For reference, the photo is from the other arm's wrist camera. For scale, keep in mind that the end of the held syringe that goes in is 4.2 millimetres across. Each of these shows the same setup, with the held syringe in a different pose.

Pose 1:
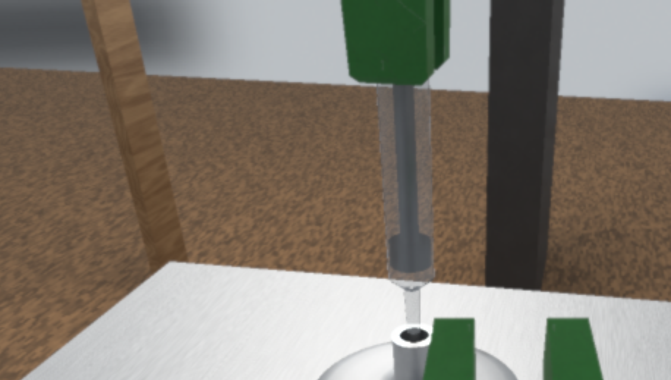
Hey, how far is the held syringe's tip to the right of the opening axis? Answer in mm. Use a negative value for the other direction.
-0.1
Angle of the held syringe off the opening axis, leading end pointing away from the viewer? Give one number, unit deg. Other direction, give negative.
0
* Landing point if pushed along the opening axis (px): (414, 339)

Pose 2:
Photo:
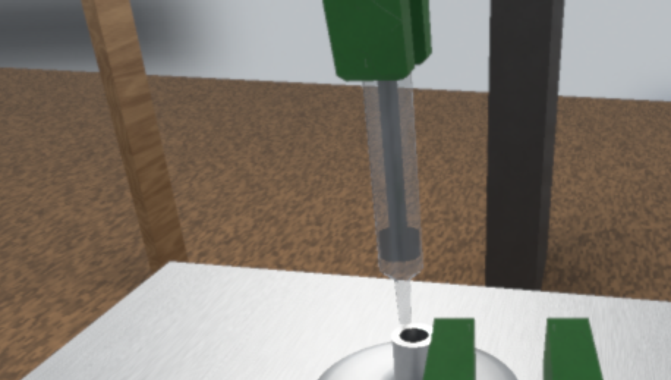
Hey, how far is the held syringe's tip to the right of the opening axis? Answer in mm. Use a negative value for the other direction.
-2.1
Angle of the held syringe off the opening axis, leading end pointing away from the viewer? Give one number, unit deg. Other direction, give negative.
-5
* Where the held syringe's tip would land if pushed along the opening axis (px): (405, 326)
